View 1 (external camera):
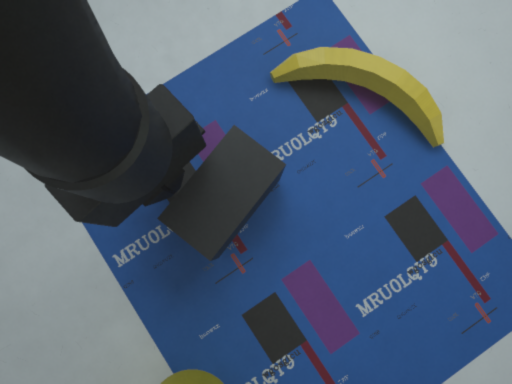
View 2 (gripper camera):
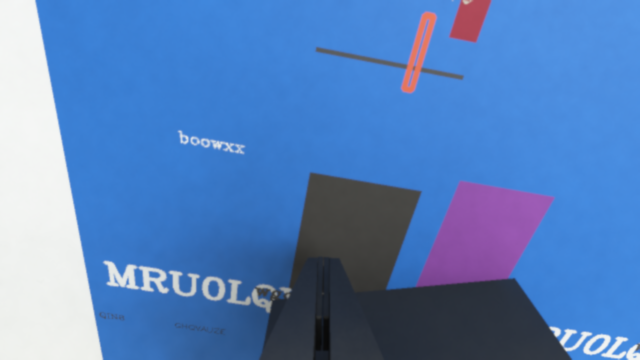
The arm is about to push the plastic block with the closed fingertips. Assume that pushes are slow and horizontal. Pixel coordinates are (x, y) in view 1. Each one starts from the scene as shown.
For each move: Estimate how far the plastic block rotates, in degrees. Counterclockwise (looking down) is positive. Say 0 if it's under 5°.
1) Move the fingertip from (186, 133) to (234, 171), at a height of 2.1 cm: -23
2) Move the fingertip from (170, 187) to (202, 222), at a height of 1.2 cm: 32
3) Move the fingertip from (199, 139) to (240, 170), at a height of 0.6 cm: -27
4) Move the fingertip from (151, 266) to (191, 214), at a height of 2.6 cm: -11
